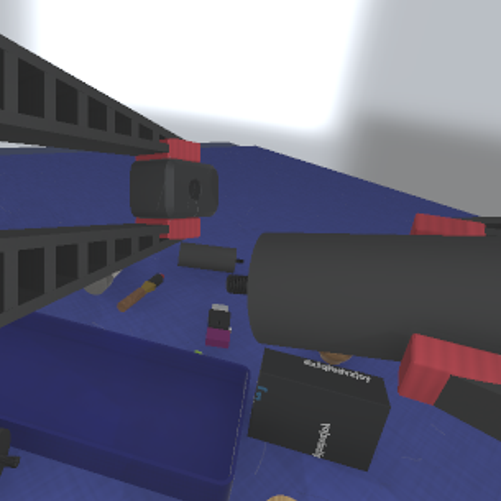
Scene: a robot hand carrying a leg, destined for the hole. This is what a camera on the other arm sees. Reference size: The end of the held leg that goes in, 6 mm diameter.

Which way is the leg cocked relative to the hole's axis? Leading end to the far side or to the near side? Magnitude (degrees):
4° to the near side

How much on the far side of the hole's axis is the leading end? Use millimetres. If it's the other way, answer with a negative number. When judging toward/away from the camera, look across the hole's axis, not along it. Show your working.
Leading end at (229, 283), hole at (195, 189)
Gap along the axis ≈ 15.3 mm
Pushed straight in, it lands at (187, 279)
Its miss has a component of 3.0 px to the near side
Scale that way ≈ 1.61 px/mm
Offset = 3.0 / 1.61 = 1.9 mm
=> -1.9

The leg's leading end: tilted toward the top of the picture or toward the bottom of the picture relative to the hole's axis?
Down
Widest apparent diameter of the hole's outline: 22 px
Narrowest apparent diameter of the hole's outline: 12 px
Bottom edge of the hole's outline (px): (194, 200)
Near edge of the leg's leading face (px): (225, 284)
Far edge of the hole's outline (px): (201, 190)
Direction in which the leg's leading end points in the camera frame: [-0.91, 0.02, 0.42]
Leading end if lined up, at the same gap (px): (236, 188)
